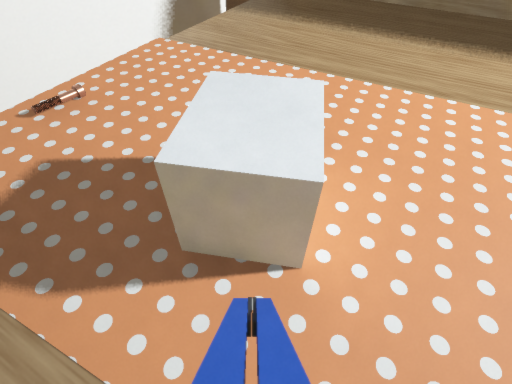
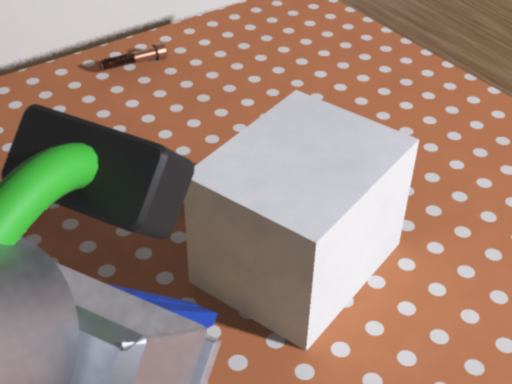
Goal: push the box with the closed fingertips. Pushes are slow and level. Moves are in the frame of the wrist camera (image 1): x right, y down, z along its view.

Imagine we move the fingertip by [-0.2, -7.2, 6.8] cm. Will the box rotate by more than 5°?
No.

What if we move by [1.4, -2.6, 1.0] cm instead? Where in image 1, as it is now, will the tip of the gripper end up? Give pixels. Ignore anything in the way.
[283, 236]
